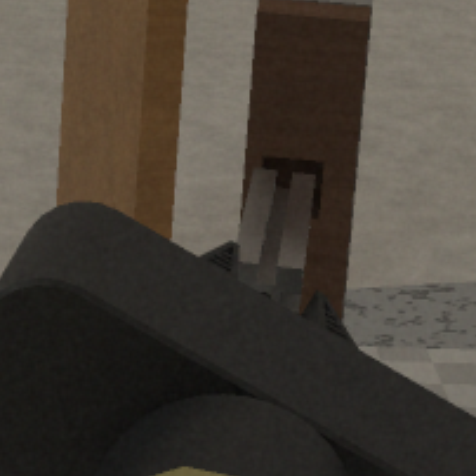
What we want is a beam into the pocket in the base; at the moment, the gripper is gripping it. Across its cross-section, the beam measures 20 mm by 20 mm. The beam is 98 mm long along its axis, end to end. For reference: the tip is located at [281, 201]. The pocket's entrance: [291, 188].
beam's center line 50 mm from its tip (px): [273, 247]
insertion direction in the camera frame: [0.03, -0.24, 0.97]
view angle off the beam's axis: 16°
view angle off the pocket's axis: 18°

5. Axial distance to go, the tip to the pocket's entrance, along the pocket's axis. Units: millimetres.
Hard to tell at this size: probably 0 to 44 mm. A closer look would help.
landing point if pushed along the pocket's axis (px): [284, 184]

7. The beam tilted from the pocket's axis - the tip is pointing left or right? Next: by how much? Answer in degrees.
0°

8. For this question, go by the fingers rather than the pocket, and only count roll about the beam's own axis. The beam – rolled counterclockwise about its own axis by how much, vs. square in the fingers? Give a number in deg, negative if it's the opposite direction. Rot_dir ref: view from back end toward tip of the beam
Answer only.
24

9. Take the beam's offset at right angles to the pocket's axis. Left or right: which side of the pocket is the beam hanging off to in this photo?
left

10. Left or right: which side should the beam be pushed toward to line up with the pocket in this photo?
right

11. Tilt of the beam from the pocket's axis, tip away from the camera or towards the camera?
away

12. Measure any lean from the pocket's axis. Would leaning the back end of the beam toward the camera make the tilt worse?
Yes

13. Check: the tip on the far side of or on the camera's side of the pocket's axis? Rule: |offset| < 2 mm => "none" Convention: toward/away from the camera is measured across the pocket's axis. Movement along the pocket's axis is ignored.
none
